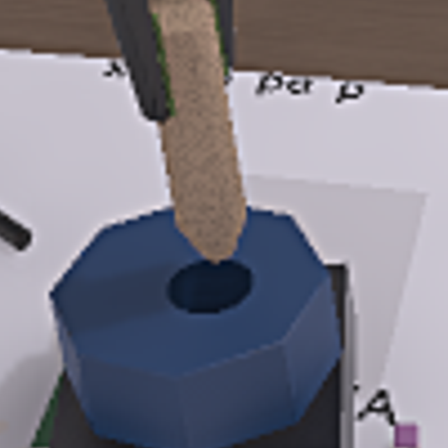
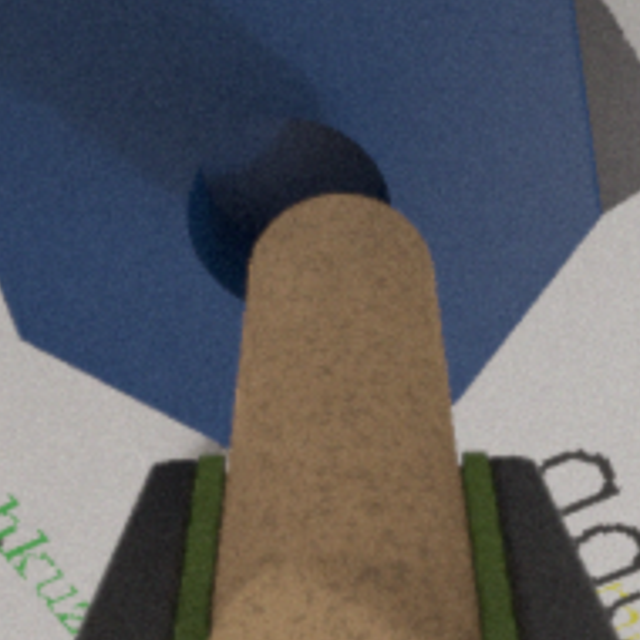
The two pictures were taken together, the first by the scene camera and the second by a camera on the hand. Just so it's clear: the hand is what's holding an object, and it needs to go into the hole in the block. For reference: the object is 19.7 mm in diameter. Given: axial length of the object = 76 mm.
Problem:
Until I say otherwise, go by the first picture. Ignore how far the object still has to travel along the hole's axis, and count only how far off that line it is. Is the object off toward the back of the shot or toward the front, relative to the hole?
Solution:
Toward the back
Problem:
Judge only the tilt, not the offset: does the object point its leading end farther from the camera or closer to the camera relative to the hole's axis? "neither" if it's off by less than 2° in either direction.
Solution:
neither
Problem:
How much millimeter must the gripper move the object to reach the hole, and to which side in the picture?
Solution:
4 mm to the left
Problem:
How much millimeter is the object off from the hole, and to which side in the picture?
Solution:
4 mm to the right
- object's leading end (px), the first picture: (217, 251)
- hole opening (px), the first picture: (210, 285)
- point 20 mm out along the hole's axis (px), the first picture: (199, 226)
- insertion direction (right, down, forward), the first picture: [0.17, 0.90, 0.40]
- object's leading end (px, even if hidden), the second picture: (340, 237)
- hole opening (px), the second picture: (289, 218)
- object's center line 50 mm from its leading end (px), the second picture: (343, 471)
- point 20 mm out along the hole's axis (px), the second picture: (285, 292)
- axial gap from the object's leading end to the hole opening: 0.007 m
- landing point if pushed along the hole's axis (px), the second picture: (340, 212)
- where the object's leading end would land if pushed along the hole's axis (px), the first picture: (221, 272)
